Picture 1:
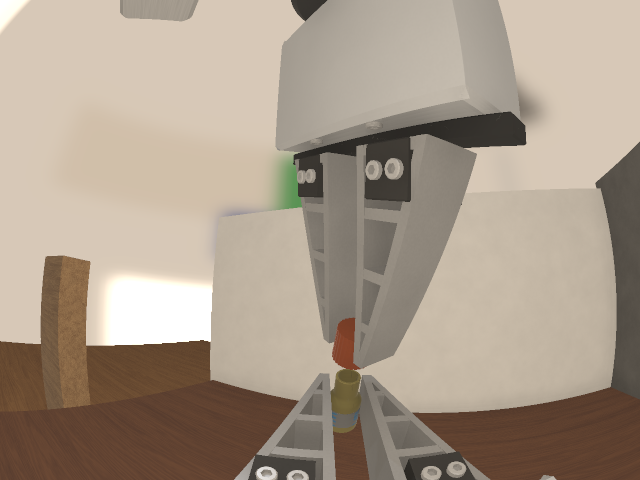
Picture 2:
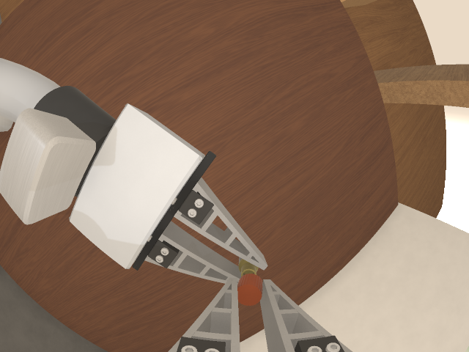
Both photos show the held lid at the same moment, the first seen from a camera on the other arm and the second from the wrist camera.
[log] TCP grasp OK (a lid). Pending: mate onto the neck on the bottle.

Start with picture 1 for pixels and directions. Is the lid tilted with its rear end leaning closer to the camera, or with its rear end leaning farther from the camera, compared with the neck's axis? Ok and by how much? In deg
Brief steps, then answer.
If it were straight, the lid would be seen about 55° from end-on
It's seen about 49° from end-on
Its rear end leans 55 - 49 = 6° closer to the camera, so its leading end points farther from the camera
Final answer: closer, 6 deg

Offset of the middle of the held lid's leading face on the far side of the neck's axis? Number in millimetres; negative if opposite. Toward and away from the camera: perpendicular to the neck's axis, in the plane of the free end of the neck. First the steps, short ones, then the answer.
Picture 1: leading end at (351, 356), neck at (348, 376)
Picture 2: leading end at (250, 283), neck at (248, 275)
Let g be the gap along the axis, d the offset away from picture 1's camera, and s the offset to the right in picture 1
s ≈ 0.0 mm
In picture 1 it looks 8.8 mm out along the axis: 0.77 g + 0.63 d = 8.8
In picture 2 it looks 1.3 mm across the axis (right is positive): 0.66 d - 0.75 s = 1.3
Solving: g = 9.8 mm, d = 2.0 mm
Final answer: 2.0
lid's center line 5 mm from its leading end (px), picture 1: (353, 347)
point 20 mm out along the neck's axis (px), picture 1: (353, 339)
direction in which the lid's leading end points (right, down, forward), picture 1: [-0.11, 0.94, 0.31]
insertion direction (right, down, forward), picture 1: [-0.06, 0.98, 0.20]
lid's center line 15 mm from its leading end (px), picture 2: (248, 295)
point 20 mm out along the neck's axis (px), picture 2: (249, 290)
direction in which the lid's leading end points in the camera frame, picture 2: [0.19, 0.00, 0.98]
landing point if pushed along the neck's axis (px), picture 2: (250, 277)
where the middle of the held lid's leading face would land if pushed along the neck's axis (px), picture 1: (348, 373)
